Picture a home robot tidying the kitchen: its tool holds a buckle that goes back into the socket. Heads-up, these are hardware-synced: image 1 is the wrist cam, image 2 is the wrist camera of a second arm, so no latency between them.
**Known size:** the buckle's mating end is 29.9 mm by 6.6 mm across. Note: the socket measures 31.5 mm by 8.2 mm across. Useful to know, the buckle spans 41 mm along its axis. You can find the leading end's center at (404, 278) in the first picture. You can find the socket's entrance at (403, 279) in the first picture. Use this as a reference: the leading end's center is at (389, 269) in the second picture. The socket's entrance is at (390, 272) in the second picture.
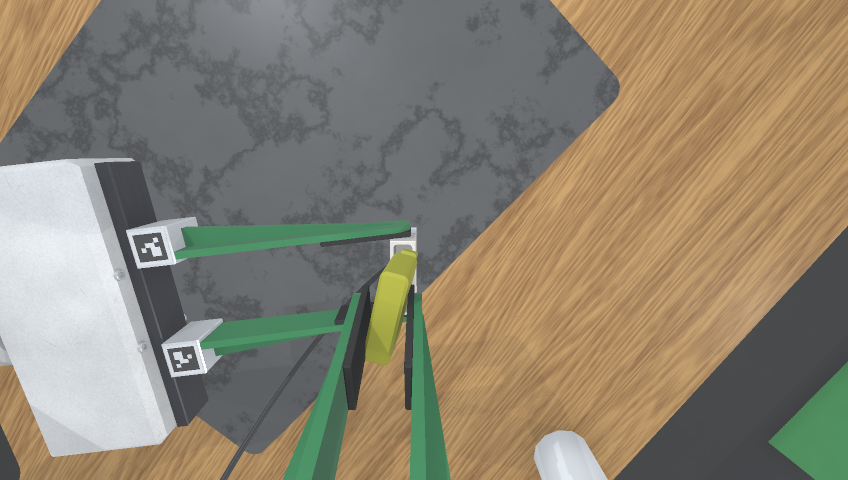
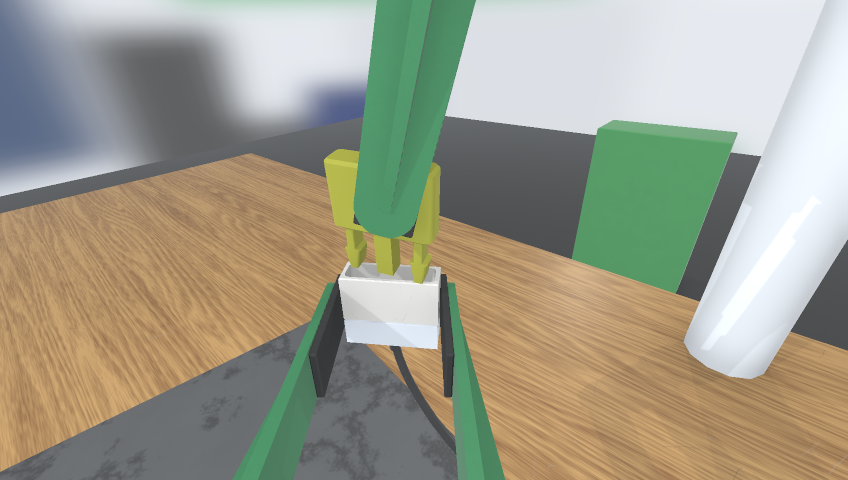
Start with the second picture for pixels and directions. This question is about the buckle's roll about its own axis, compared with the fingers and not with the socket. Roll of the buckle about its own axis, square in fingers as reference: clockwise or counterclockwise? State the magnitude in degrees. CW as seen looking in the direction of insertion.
13 degrees clockwise

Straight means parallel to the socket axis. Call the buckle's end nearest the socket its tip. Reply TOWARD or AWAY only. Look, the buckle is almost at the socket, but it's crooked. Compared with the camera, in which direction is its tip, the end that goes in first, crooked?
AWAY

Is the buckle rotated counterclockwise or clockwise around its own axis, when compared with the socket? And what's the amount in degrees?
13 degrees clockwise

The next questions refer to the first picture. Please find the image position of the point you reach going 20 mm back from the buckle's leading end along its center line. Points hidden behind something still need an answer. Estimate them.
(395, 296)

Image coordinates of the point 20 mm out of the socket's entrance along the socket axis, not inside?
(400, 296)

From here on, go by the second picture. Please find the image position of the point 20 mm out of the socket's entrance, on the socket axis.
(387, 221)

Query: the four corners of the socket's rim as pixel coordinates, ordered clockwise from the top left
(350, 263), (436, 268), (434, 282), (343, 276)

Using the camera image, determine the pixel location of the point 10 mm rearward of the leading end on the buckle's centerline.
(387, 246)

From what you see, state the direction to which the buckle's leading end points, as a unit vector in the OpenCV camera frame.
[0.00, 0.81, 0.59]

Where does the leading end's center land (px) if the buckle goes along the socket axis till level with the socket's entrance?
(389, 271)

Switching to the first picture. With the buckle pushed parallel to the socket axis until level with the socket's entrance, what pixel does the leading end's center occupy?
(404, 277)
